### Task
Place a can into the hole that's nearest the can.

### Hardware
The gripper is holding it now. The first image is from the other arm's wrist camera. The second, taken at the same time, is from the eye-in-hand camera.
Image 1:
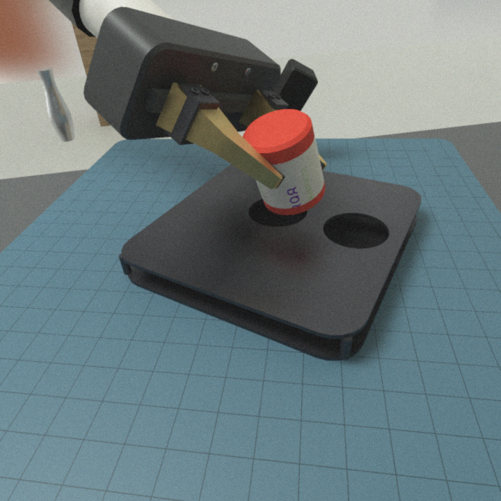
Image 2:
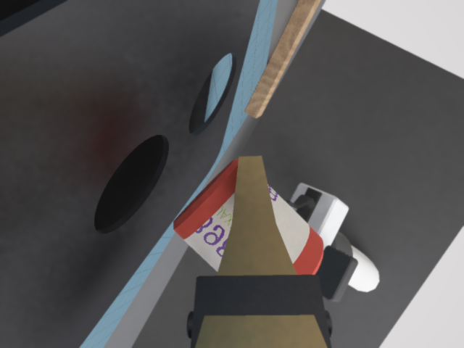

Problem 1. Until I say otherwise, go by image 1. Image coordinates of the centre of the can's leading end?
(294, 195)
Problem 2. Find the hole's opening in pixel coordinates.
(277, 210)
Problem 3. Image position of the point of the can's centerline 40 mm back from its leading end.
(279, 141)
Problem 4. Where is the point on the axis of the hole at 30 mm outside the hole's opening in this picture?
(277, 170)
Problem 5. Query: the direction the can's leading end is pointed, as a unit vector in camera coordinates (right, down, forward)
[0.29, 0.64, 0.71]
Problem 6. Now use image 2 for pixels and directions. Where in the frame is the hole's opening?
(135, 184)
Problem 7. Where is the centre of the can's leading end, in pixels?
(204, 190)
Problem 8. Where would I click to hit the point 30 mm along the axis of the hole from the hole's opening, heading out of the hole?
(207, 228)
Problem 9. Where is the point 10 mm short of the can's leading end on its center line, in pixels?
(222, 207)
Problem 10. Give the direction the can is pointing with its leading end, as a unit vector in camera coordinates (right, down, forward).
[-0.71, -0.70, -0.07]
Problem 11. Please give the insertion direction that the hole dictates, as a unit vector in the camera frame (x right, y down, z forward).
[-0.86, -0.50, 0.12]
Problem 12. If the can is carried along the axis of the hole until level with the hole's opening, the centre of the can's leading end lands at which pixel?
(162, 165)
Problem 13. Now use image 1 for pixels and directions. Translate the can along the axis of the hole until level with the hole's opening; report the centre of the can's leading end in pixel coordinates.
(294, 221)
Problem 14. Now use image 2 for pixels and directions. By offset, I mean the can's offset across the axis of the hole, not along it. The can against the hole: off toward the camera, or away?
away
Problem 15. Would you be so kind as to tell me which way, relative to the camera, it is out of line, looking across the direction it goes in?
Away from the camera
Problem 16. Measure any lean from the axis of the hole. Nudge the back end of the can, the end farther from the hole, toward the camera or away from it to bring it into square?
Toward the camera
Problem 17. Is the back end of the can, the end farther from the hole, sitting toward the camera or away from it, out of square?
Away from it
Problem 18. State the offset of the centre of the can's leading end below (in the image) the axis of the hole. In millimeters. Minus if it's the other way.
-11
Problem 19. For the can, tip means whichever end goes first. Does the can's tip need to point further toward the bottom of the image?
Yes
